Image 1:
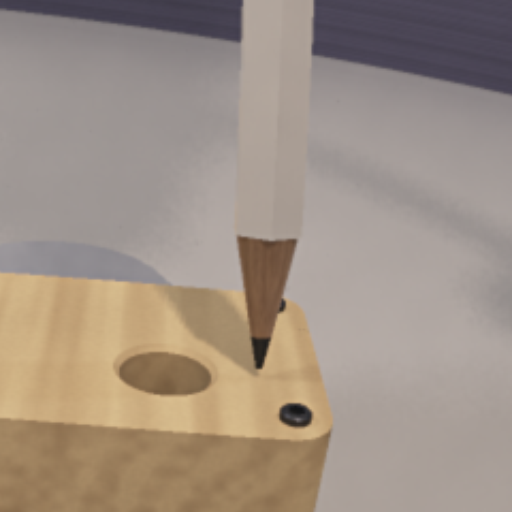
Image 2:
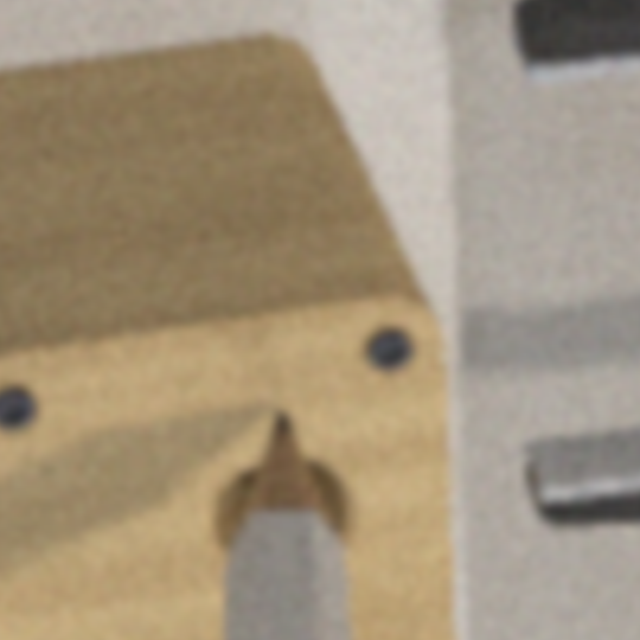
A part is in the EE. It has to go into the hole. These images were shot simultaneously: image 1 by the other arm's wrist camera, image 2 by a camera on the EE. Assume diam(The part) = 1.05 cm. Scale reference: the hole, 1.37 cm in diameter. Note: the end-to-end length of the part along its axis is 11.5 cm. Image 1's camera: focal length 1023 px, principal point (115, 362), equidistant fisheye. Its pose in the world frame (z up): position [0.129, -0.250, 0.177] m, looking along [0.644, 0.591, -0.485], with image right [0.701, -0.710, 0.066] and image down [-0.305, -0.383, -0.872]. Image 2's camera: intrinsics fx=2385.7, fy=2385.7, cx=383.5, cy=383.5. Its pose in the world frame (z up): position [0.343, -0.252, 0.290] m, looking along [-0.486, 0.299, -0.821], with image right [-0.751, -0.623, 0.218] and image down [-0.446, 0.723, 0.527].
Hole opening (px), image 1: (165, 368)
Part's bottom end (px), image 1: (259, 368)
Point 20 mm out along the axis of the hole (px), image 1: (178, 242)
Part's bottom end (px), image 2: (282, 413)
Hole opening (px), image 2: (283, 520)
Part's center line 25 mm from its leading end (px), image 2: (286, 588)
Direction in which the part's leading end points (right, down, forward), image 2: [-0.05, -0.59, 0.81]
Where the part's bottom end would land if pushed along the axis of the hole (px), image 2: (279, 403)
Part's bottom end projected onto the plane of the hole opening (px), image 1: (257, 377)
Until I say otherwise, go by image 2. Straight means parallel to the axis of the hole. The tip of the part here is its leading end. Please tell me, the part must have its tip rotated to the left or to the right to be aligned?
To the left.
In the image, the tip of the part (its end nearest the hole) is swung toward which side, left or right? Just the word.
right
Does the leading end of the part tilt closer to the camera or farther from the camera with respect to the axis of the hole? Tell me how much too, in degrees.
Closer, 1°
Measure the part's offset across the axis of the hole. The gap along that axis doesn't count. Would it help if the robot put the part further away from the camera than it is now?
Yes
